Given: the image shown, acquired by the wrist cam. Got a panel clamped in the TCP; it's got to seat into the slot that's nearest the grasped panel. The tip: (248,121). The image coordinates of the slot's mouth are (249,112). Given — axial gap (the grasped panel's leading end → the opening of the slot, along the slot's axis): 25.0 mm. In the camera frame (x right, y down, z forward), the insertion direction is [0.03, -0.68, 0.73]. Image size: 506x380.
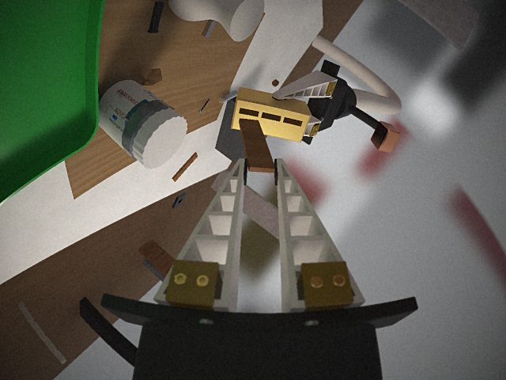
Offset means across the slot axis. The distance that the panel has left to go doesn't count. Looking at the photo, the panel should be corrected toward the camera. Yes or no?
No

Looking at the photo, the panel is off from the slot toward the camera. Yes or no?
Yes

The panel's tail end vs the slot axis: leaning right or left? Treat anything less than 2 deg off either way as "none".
right

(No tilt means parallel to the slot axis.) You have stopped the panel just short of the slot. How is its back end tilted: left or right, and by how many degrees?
Right, 10°

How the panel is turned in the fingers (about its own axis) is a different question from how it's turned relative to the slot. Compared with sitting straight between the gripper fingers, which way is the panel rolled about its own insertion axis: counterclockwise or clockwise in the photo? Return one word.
clockwise

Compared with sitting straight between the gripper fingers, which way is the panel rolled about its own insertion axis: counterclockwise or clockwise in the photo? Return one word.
clockwise
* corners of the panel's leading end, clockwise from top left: (239,117), (258,120), (257,124), (238,122)
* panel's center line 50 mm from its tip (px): (258,154)
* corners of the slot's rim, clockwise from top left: (240,107), (259,111), (257,116), (239,113)
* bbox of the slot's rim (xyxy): [239, 107, 259, 116]
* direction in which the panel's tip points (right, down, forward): [-0.14, -0.69, 0.71]
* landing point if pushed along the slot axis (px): (249,109)
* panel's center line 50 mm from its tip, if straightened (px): (245,153)
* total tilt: 10 deg
